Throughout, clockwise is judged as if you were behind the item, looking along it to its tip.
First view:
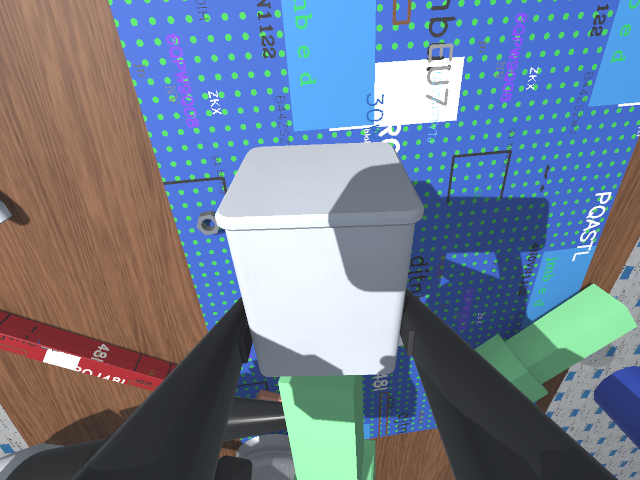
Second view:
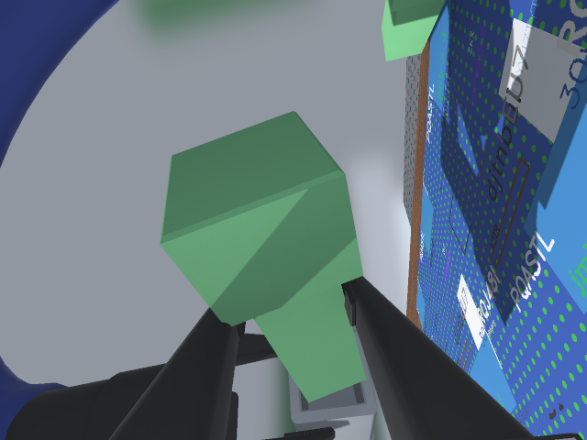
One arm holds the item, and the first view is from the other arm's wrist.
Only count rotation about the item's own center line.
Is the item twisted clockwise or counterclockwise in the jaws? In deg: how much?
Counterclockwise, 11 degrees
